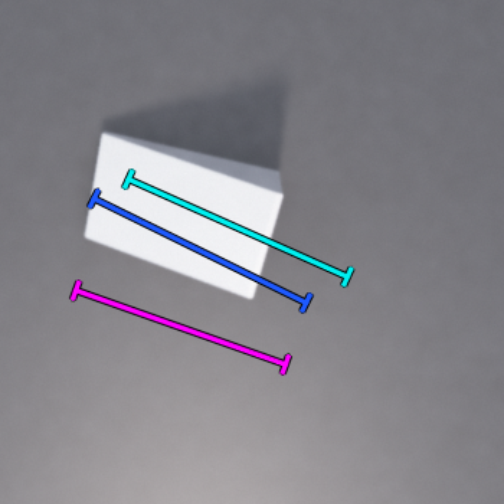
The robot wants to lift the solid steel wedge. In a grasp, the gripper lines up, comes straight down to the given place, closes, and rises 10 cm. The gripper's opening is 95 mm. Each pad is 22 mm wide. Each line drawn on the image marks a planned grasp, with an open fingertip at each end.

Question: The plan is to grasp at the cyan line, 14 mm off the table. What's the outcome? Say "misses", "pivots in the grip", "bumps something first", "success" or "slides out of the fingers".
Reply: slides out of the fingers
